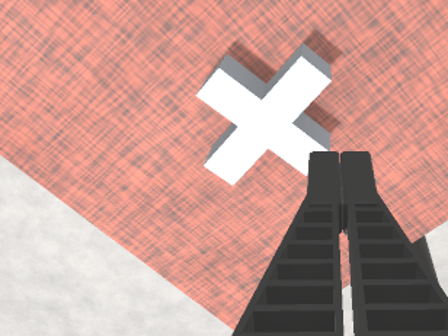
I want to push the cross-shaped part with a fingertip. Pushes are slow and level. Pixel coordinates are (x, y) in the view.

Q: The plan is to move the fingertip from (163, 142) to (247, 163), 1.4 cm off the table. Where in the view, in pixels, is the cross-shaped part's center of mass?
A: (267, 115)

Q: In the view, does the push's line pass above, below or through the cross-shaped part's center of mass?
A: Below it

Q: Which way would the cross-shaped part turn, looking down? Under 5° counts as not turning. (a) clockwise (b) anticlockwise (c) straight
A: b
